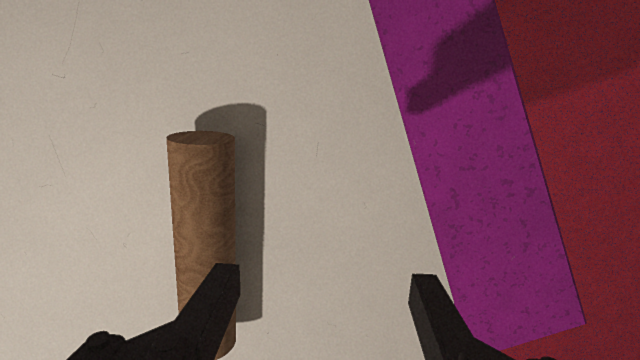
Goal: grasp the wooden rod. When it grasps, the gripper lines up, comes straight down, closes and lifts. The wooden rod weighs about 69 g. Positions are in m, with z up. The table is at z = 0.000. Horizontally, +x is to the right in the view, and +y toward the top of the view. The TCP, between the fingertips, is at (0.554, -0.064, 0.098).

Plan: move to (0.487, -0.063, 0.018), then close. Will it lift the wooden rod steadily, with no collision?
Yes
